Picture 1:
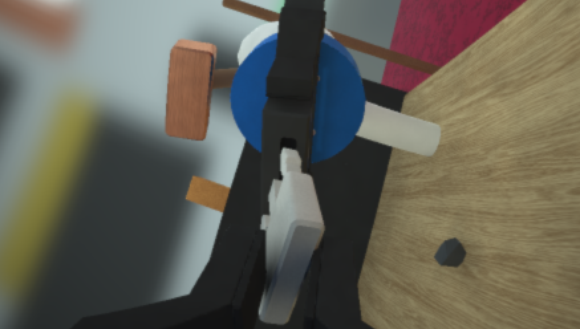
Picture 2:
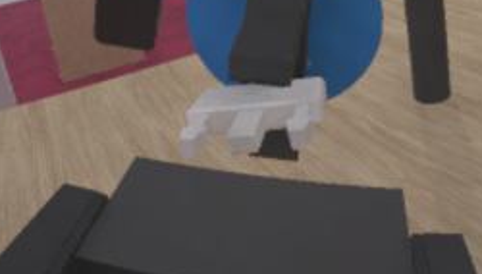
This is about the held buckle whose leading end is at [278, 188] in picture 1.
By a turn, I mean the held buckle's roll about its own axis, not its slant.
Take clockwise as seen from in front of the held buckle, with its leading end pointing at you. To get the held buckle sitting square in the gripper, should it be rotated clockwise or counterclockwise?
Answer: clockwise
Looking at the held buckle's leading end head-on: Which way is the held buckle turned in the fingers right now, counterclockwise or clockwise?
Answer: counterclockwise
